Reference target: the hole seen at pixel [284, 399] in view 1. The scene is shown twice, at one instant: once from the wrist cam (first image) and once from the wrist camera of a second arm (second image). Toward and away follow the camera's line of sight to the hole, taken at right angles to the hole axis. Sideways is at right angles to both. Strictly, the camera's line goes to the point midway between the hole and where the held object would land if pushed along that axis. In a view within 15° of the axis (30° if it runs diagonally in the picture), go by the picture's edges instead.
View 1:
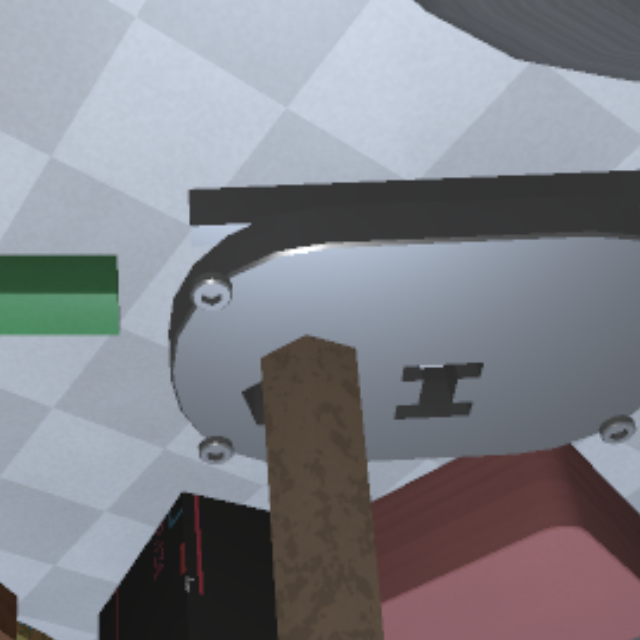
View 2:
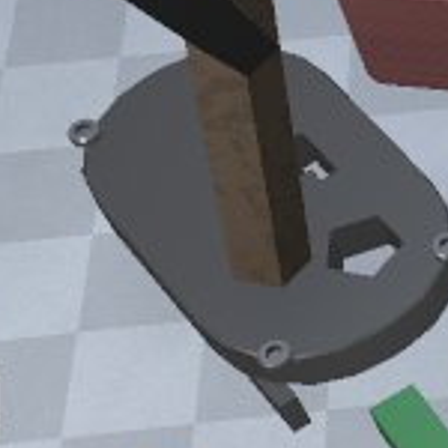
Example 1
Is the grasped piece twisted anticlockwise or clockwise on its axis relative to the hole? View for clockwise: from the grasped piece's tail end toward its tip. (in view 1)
anticlockwise

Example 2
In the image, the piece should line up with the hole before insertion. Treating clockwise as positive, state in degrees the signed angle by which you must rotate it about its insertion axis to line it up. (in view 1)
+7.5°

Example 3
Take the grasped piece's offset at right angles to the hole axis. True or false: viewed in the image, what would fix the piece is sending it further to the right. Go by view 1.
False

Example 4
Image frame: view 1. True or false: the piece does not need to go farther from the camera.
False

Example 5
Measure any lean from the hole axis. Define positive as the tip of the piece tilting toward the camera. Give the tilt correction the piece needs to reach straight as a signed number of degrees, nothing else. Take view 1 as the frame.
-12.9

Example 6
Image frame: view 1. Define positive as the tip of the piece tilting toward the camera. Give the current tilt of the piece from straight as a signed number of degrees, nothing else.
12.9

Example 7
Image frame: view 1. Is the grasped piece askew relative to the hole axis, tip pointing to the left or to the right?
right
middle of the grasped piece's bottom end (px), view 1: [308, 360]
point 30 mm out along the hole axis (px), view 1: [307, 592]
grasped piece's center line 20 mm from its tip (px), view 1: [321, 515]
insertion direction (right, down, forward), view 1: [-0.07, -0.84, 0.54]
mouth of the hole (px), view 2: [362, 246]
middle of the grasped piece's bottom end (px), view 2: [268, 260]
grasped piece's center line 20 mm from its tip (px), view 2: [248, 151]
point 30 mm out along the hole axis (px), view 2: [294, 99]
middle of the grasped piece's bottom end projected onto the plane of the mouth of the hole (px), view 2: [280, 284]
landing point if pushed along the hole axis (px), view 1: [304, 329]
